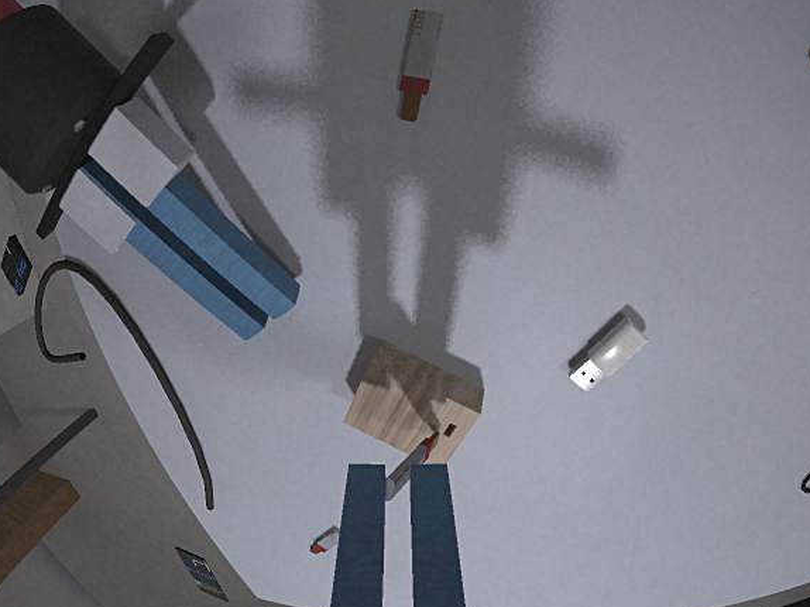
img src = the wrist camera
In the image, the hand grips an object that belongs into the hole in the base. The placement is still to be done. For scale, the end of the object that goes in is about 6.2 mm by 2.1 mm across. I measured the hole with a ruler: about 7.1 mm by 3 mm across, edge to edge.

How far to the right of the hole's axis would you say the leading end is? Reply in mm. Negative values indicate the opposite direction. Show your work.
Leading end at (437, 436), hole at (449, 430)
Gap along the axis ≈ 3.0 mm
Pushed straight in, it lands at (438, 432)
Its miss has a component of 10.2 px to the left
Scale that way ≈ 2.31 px/mm
Offset = 10.2 / 2.31 = 4.4 mm
Answer: -4.4
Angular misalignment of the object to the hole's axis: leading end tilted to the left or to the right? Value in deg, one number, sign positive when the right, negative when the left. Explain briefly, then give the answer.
Leading end at (437, 436)
30 mm back along its center line: (405, 471)
If it were straight, that would be at (423, 486)
The difference has a component of 21.3 px to the left
At about 2.66 px/mm, that's 21.3 / 2.66 = 8.0 mm
Its tail end leans asin(8.0 / 30) = 15° that way, so its leading end points to the right
Answer: +15
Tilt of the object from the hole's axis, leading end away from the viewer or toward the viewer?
away
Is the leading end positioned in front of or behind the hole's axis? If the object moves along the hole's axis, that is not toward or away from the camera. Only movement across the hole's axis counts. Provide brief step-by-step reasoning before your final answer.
Leading end at (437, 436), hole at (449, 430)
Gap along the axis ≈ 3.0 mm
Pushed straight in, it lands at (438, 432)
Its miss has a component of 4.4 px away from the viewer
Scale that way ≈ 1.76 px/mm
Offset = 4.4 / 1.76 = 2.5 mm
Answer: behind
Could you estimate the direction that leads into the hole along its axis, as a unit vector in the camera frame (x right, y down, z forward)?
[0.24, -0.42, 0.87]
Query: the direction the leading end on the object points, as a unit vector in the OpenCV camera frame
[0.47, -0.23, 0.85]
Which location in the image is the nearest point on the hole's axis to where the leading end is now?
(448, 434)
